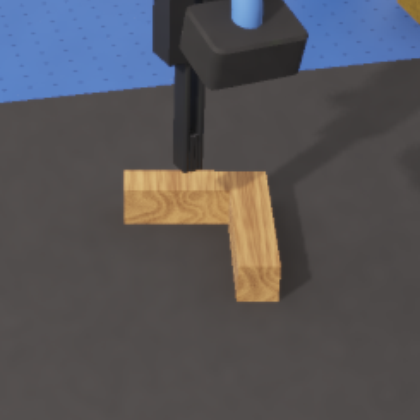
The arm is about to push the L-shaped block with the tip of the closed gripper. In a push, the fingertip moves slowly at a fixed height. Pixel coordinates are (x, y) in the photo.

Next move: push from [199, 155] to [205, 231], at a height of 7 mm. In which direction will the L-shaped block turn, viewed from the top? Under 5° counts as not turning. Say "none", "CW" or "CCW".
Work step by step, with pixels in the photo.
In the photo, it goes mostly down.
The center of mass is at [222, 219]. Projected to the push's height, it's at [222, 224].
The push's line passes left of the center of mass.
Pushing down, left of the center of mass, turns it counterclockwise.
Answer: CCW
